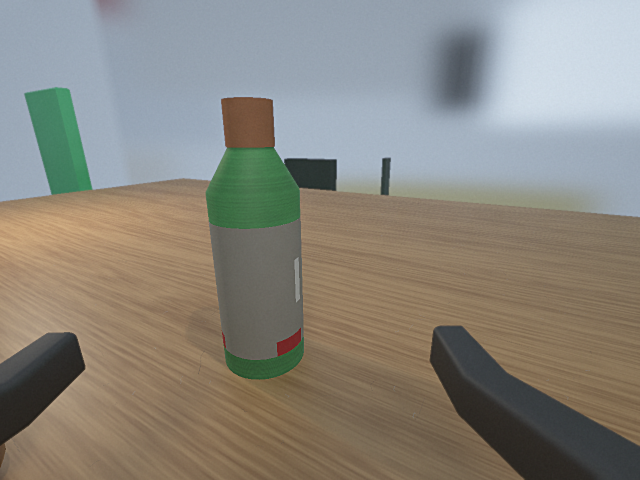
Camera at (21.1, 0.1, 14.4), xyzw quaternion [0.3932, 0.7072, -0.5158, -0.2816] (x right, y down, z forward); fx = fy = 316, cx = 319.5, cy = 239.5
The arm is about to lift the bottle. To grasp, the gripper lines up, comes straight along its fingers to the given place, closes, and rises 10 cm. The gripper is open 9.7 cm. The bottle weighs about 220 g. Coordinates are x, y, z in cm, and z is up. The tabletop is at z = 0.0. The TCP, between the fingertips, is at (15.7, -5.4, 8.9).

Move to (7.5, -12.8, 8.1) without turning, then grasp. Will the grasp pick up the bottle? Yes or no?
Yes

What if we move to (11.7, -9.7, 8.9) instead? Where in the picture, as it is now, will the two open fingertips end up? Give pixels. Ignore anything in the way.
(138, 270) and (355, 267)

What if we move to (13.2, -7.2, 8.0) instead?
(140, 317) and (395, 312)

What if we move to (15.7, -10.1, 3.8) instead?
(57, 417) and (298, 412)

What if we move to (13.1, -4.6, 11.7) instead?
(169, 235) and (488, 231)
